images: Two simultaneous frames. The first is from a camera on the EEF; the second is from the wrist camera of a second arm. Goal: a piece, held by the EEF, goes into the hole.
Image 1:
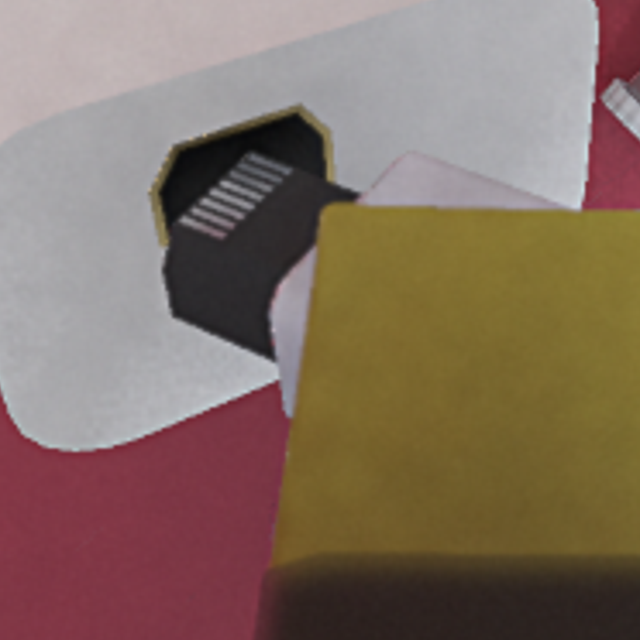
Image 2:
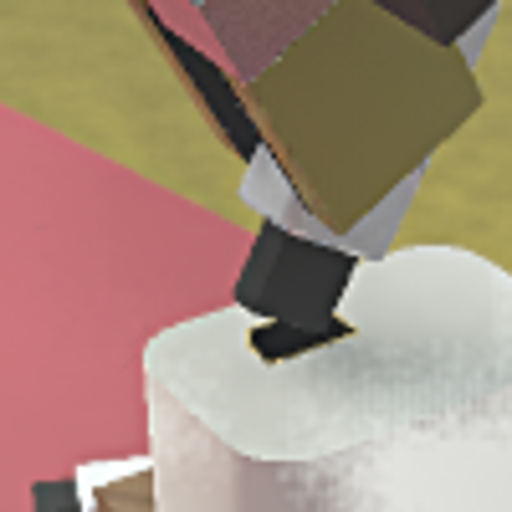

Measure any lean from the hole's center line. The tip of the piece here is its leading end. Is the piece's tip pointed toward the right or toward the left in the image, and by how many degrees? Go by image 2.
Toward the left, 26°
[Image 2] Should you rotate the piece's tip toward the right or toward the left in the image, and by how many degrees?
Toward the right, 26°
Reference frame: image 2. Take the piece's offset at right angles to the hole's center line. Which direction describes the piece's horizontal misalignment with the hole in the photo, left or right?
Left
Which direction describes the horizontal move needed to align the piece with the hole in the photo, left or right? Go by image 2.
Right
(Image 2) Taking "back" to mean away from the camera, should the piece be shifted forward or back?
back
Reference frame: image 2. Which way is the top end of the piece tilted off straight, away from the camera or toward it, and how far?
Away from the camera, 19 degrees
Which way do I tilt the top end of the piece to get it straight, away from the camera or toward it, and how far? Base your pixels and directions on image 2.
Toward the camera, 19 degrees
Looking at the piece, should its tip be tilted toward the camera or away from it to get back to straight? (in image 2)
away
